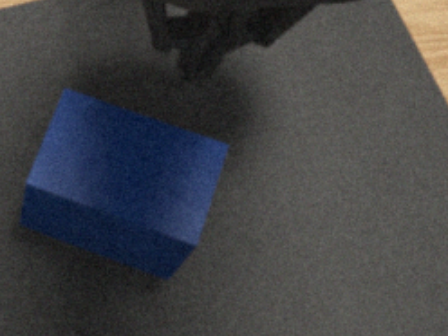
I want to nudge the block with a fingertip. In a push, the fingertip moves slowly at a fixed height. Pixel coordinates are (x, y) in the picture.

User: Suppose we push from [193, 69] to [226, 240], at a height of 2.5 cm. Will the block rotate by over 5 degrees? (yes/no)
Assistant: yes

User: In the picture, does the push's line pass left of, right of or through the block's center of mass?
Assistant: Right of it

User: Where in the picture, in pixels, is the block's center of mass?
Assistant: [118, 187]

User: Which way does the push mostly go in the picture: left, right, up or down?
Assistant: down
